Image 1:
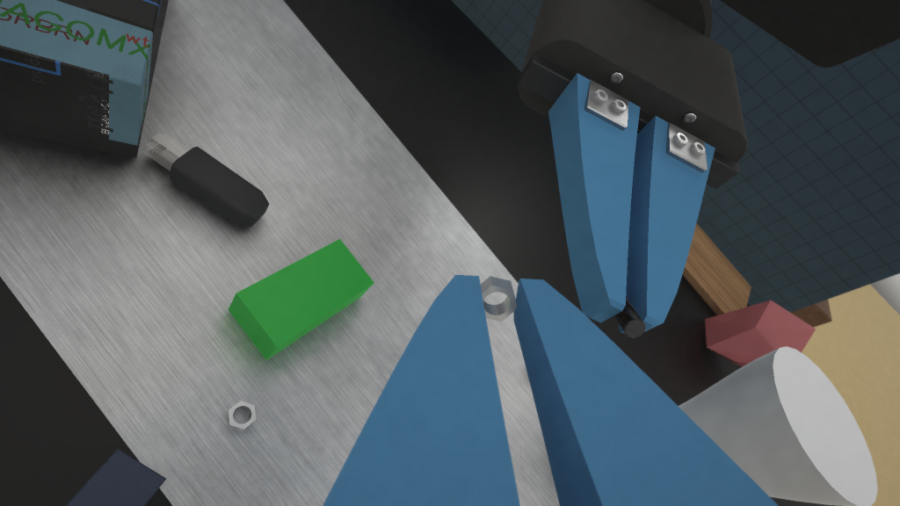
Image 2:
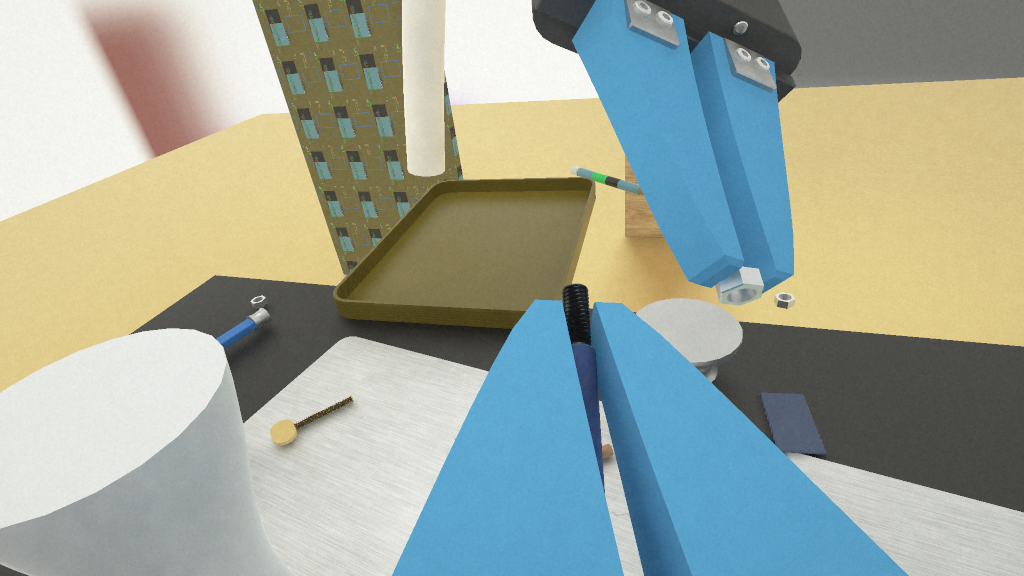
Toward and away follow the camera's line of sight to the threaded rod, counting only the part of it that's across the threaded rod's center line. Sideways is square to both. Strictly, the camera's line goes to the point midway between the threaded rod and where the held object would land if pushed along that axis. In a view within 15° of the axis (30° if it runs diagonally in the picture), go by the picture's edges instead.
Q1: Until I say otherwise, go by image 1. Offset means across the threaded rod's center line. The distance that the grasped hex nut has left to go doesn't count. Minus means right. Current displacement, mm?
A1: 30.1 mm

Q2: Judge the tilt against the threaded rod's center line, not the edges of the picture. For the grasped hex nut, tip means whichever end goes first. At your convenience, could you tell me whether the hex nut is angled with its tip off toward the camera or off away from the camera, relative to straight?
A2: Toward

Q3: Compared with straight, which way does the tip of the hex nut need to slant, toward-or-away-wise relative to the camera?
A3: Away from the camera

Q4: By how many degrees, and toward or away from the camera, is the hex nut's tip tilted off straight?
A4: 2.5 degrees, toward the camera.

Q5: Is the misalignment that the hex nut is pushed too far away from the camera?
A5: No

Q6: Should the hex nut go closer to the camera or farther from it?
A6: Farther

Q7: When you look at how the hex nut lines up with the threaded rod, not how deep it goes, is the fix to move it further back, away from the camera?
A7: Yes
